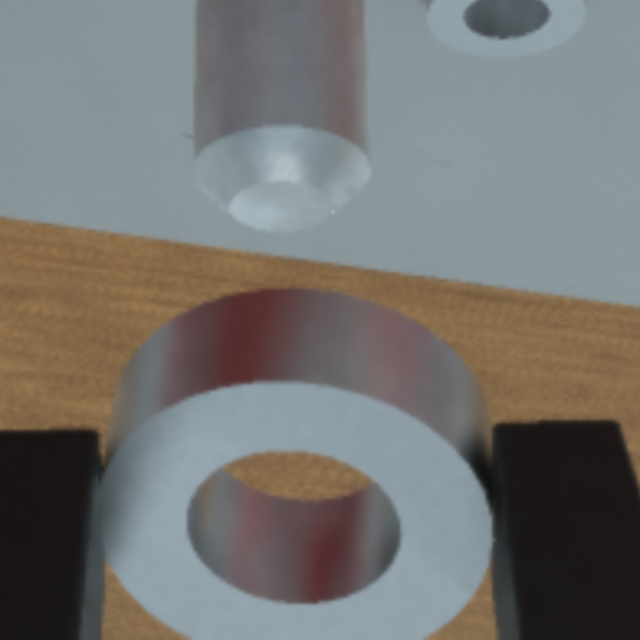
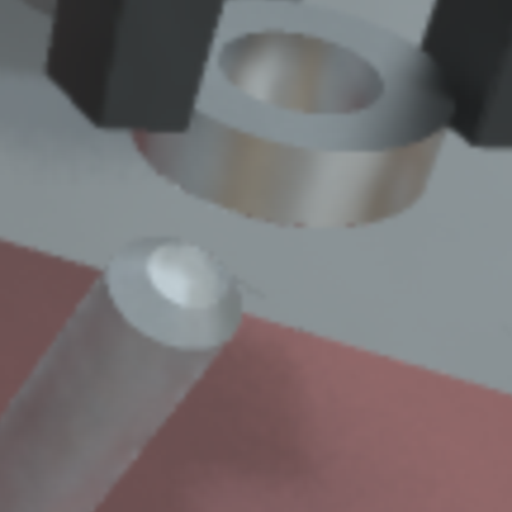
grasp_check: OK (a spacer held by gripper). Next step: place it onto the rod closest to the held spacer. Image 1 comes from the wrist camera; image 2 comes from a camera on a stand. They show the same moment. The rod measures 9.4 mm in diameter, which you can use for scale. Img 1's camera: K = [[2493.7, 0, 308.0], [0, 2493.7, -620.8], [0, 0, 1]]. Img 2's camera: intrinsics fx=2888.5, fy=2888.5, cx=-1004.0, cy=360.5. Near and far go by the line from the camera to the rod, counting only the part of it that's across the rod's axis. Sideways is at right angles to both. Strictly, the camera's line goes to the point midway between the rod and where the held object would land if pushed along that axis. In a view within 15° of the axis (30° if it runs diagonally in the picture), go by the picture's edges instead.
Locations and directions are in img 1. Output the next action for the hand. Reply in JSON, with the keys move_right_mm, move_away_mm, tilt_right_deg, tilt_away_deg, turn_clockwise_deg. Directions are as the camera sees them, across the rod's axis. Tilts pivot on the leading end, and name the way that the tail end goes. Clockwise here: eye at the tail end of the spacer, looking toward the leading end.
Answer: {"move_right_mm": -0.9, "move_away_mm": 1.5, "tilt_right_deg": 4, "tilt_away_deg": 19, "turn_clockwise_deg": 0}
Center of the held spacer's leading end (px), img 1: (302, 426)
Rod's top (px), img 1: (281, 206)
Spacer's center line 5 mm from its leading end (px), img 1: (294, 512)
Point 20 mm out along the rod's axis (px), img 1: (285, 606)
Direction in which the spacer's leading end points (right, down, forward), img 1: [0.06, -0.42, 0.90]
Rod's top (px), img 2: (187, 275)
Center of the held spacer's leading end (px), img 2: (275, 149)
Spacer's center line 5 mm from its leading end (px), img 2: (296, 84)
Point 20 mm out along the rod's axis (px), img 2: (323, 92)
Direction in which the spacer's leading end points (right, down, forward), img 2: [0.00, 0.79, 0.61]
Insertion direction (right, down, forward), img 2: [-0.08, 0.55, 0.83]
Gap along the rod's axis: 12.2 mm
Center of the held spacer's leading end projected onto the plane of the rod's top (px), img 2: (194, 258)
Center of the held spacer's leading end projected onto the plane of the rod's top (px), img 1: (298, 192)

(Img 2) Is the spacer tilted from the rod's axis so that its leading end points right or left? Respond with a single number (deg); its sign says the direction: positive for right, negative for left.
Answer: 16

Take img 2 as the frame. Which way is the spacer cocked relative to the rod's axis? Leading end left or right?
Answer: Right
